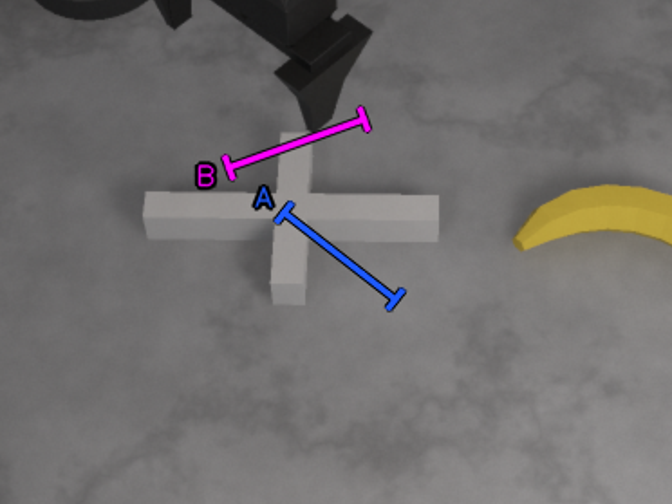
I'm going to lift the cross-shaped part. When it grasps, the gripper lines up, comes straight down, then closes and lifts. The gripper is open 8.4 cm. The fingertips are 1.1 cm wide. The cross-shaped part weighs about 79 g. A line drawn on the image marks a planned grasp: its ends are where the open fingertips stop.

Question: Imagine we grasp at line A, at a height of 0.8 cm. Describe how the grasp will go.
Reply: A finger hits the cross-shaped part on the way in.
